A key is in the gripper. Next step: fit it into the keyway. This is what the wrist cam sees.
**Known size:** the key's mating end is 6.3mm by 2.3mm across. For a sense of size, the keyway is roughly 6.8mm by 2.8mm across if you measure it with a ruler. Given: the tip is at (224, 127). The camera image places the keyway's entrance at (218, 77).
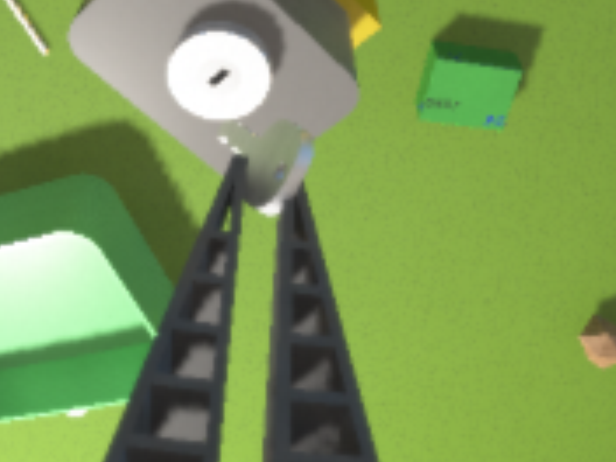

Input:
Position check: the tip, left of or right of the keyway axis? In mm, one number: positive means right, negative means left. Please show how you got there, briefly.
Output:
Tip at (224, 127), keyway at (218, 77)
Gap along the axis ≈ 18.7 mm
Pushed straight in, it lands at (228, 87)
Its miss has a component of 11.5 px right
Scale that way ≈ 3.73 px/mm
Offset = 11.5 / 3.73 = 3.1 mm
So: 3.1
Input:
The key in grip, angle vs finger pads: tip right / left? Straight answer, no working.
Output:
Left
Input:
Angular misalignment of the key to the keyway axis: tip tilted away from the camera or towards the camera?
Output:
Away
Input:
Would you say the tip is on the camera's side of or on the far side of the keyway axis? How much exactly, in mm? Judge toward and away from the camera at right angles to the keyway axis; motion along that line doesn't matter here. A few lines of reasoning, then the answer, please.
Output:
Tip at (224, 127), keyway at (218, 77)
Gap along the axis ≈ 18.7 mm
Pushed straight in, it lands at (228, 87)
Its miss has a component of 8.8 px away from the camera
Scale that way ≈ 3.15 px/mm
Offset = 8.8 / 3.15 = 2.8 mm
So: Far side, 2.8 mm
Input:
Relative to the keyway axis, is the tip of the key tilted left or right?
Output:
Left
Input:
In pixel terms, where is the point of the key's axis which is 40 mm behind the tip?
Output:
(285, 174)
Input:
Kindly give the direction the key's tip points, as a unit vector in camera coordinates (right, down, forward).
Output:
[-0.42, -0.24, 0.87]
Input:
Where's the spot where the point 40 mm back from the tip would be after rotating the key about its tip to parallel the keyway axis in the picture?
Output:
(212, 237)
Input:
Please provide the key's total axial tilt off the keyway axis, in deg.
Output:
30°
